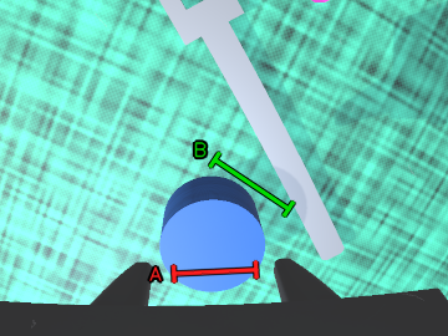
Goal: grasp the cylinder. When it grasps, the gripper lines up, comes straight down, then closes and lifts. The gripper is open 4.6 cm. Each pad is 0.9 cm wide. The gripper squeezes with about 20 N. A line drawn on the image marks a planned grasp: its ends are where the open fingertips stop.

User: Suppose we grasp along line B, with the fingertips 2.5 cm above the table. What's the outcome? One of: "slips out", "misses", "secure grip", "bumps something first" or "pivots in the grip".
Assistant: misses
